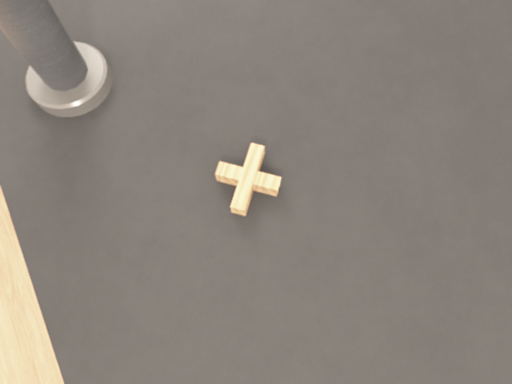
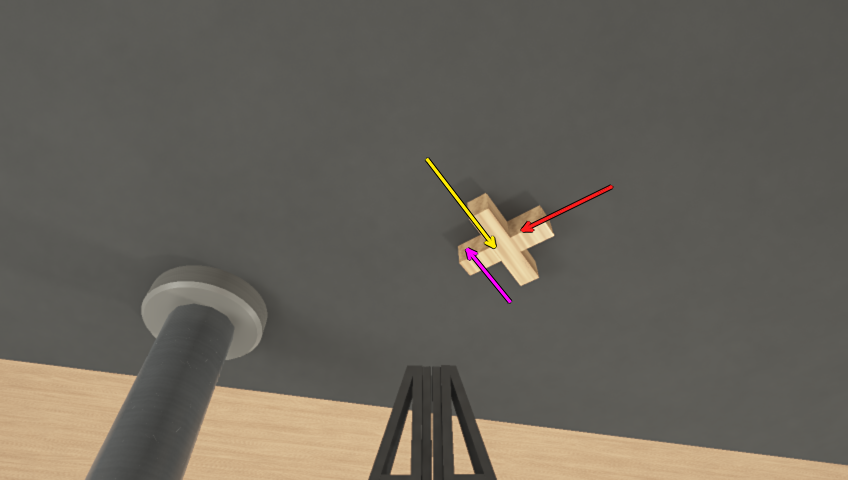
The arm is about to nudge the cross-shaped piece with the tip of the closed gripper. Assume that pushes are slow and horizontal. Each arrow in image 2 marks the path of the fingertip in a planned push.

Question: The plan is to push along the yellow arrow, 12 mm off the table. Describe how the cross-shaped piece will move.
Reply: It slides, and turns counterclockwise by about 5° (seen from above).
